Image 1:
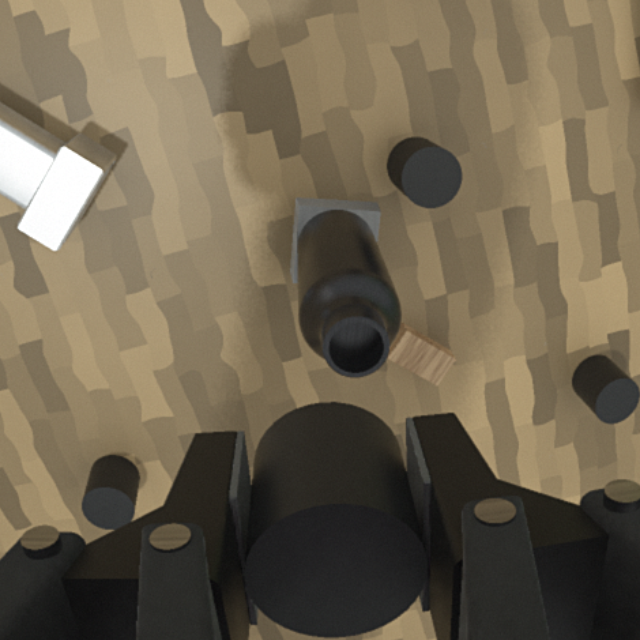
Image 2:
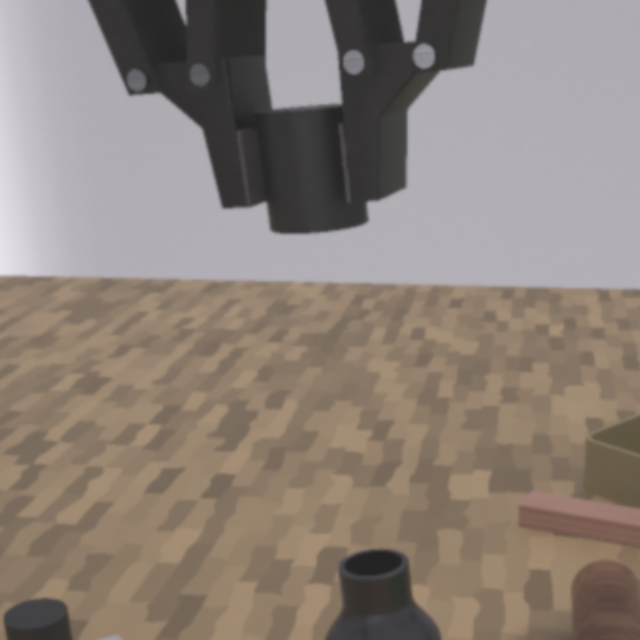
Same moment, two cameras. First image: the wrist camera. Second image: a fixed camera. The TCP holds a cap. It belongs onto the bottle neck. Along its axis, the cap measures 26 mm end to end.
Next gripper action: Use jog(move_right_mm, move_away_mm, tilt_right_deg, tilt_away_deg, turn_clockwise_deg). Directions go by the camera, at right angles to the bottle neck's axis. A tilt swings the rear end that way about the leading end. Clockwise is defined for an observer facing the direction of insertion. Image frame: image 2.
jog(3.6, -18.3, 0, 0, 0)

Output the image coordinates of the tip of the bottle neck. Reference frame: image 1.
(356, 348)

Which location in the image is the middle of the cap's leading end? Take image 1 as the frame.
(328, 465)

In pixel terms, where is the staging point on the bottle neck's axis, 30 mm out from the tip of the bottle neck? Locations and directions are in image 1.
(367, 402)

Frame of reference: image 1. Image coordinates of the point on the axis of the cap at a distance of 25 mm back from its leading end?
(336, 571)

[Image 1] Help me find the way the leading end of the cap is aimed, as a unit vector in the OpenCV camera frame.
[-0.01, -0.29, 0.96]

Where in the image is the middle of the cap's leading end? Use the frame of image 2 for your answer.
(319, 225)

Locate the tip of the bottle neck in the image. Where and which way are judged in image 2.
(373, 563)

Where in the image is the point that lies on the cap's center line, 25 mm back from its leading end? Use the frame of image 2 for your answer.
(306, 112)

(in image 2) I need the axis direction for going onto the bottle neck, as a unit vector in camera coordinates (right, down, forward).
[0.08, 0.92, 0.38]

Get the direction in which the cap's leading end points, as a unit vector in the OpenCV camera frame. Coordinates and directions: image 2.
[0.08, 0.92, 0.38]

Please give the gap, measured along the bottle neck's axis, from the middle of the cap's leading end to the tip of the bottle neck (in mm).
78.9 mm

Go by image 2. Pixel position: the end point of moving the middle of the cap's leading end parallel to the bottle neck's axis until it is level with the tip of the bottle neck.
(355, 535)

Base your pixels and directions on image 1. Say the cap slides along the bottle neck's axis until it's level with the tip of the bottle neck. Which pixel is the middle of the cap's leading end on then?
(314, 294)
